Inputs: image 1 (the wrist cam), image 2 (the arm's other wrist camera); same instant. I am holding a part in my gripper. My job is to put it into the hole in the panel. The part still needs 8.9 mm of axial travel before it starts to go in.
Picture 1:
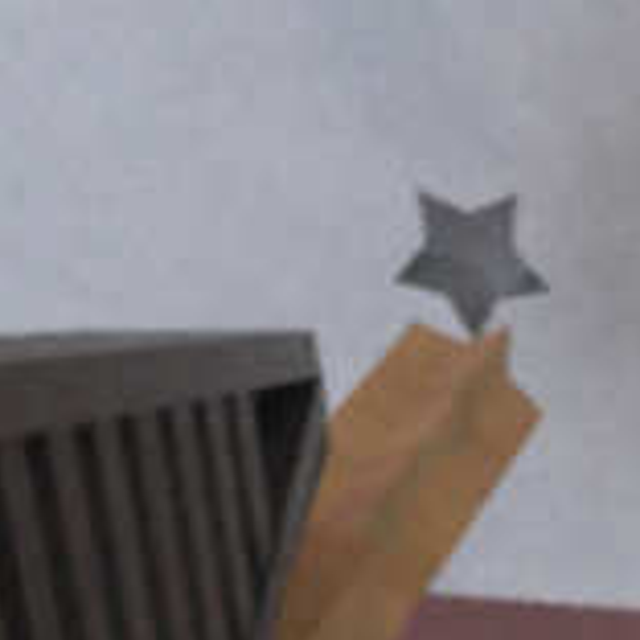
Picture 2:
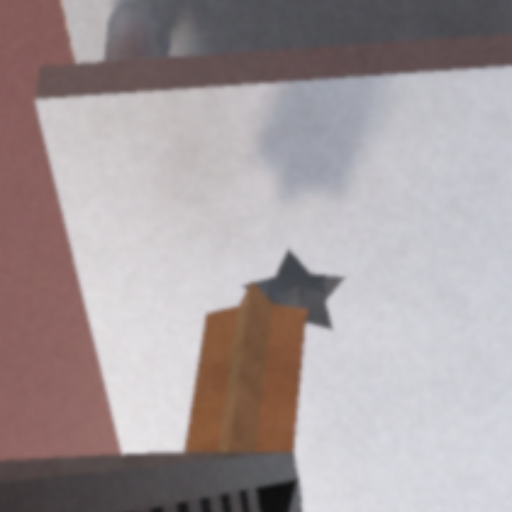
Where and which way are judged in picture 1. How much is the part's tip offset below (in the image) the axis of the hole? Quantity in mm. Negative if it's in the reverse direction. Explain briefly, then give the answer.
Leading end at [465, 386], hole at [470, 259]
Gap along the axis ≈ 8.9 mm
Pushed straight in, it lands at [523, 329]
Its miss has a component of 67.0 px toward the bottom of the picture
Scale that way ≈ 19.82 px/mm
Offset = 67.0 / 19.82 = 3.4 mm
=> +3.4
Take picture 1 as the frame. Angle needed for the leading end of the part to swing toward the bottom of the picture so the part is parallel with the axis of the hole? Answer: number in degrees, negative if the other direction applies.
0
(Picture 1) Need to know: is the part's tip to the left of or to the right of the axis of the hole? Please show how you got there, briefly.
Leading end at [465, 386], hole at [470, 259]
Gap along the axis ≈ 8.9 mm
Pushed straight in, it lands at [523, 329]
Its miss has a component of 48.3 px to the right
Scale that way ≈ 19.73 px/mm
Offset = 48.3 / 19.73 = 2.4 mm
=> Right
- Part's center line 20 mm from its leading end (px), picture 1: [348, 540]
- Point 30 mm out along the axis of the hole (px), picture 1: [235, 468]
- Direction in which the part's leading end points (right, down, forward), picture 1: [0.09, -0.41, 0.91]
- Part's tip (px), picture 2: [259, 324]
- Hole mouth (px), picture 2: [296, 295]
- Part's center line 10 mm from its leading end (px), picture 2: [249, 405]
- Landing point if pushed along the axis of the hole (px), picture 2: [257, 261]
